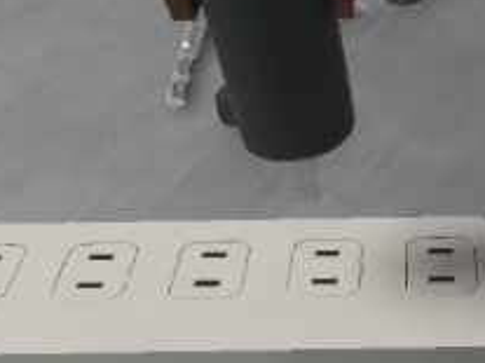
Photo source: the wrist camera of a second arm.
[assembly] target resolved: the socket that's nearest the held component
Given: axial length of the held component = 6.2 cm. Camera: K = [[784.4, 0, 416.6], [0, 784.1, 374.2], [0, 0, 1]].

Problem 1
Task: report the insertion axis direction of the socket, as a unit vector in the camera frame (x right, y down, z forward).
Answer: [0.01, 0.67, 0.74]
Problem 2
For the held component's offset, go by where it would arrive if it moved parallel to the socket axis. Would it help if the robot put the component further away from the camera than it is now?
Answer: Yes
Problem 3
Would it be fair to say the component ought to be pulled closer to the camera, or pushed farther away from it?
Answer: pushed
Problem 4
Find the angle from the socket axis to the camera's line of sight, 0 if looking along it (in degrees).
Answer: 50
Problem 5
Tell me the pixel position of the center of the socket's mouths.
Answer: x=325, y=266
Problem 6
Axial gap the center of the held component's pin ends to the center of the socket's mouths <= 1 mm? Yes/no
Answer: No
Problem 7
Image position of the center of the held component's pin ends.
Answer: x=313, y=186
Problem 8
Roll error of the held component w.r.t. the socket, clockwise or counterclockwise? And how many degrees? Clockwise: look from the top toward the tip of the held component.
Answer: 0°
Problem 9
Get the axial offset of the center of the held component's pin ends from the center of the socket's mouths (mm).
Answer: 30
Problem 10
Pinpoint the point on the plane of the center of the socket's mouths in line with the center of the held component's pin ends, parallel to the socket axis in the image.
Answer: x=325, y=274
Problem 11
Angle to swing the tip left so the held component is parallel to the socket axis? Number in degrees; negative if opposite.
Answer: 5
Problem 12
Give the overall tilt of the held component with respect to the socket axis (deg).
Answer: 5
